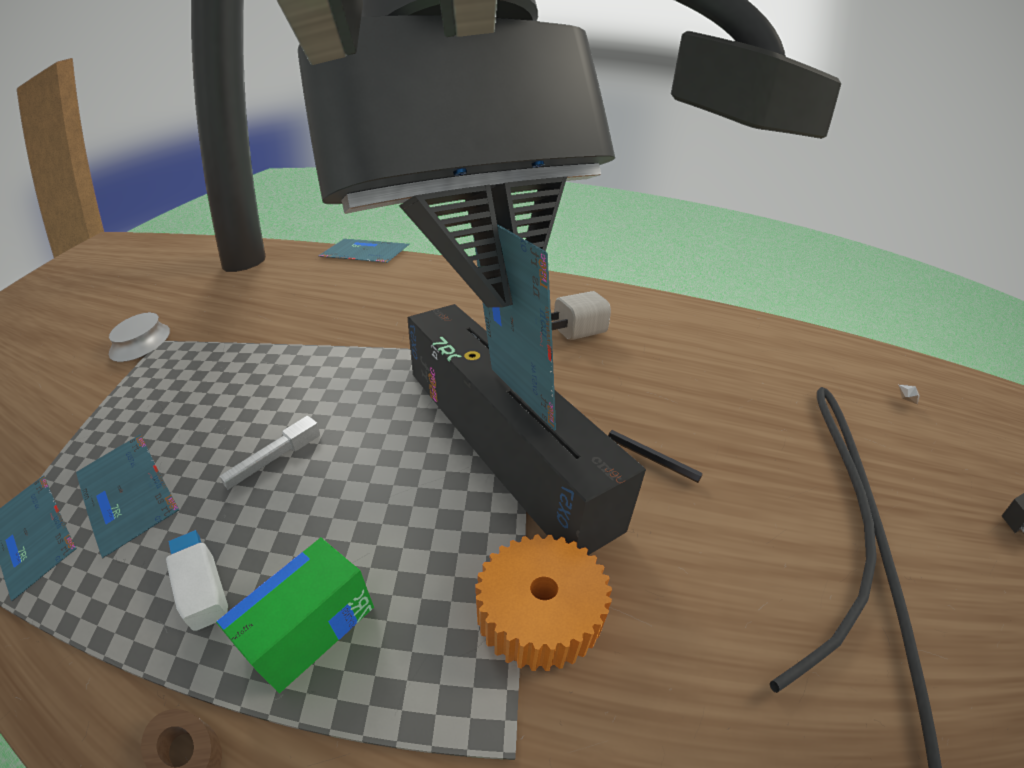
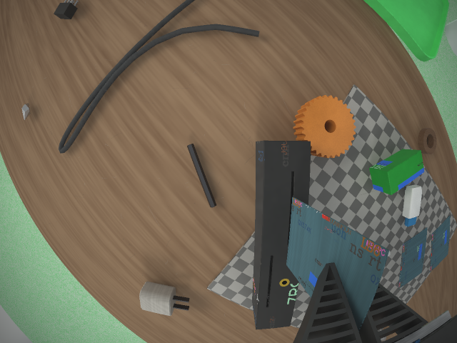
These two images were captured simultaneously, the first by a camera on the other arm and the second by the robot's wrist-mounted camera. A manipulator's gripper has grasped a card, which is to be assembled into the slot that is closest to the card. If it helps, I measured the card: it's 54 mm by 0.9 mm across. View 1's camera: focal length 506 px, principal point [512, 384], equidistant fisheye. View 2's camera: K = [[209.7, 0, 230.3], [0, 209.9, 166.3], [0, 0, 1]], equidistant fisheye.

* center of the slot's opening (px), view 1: [540, 421]
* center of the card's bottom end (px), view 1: [521, 397]
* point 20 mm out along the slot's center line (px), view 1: [543, 386]
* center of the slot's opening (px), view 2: [291, 210]
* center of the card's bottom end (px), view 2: [290, 233]
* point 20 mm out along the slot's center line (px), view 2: [300, 219]
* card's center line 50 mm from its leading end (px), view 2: [326, 267]
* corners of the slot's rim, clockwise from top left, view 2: [292, 172], [294, 172], [290, 243], [287, 243]
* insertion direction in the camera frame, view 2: [0.00, -0.11, 0.99]
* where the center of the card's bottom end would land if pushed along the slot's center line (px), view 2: [289, 231]
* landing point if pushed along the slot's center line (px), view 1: [521, 401]
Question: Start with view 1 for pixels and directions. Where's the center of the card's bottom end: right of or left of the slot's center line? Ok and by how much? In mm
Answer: left, 9.7 mm
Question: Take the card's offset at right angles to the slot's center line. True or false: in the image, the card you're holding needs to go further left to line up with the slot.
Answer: False
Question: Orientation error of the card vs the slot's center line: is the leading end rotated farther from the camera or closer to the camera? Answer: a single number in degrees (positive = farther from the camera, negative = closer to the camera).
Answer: 5.3
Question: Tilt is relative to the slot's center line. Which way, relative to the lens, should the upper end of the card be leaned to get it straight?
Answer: Away from the lens
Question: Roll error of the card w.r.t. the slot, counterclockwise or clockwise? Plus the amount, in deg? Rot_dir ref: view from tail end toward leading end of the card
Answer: clockwise, 0.6°
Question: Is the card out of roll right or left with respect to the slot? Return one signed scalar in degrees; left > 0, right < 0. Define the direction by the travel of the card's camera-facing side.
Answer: 0.6
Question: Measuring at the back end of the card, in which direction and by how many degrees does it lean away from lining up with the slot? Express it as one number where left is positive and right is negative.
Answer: +6.3°
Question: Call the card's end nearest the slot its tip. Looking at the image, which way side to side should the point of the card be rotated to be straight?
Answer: Left
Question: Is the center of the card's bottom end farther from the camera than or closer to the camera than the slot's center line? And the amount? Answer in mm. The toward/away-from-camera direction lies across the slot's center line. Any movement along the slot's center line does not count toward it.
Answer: farther, 13.8 mm
